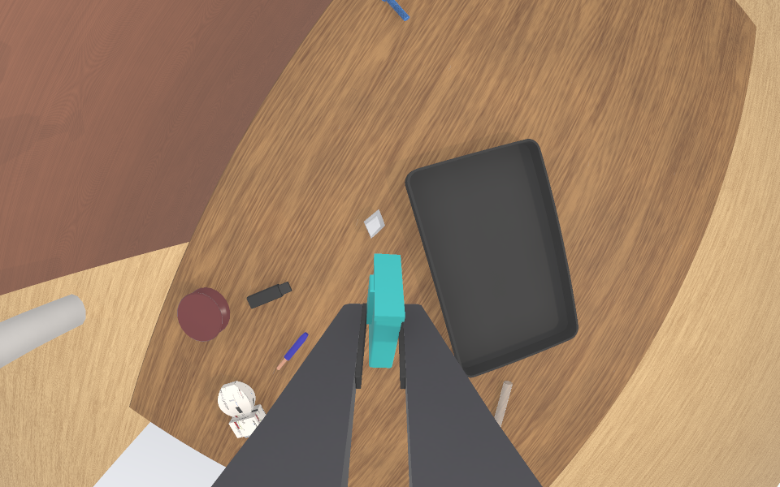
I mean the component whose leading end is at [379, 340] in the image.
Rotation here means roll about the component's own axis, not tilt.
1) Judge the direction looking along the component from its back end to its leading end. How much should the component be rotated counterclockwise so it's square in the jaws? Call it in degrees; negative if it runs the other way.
-2
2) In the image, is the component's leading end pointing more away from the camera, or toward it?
Away
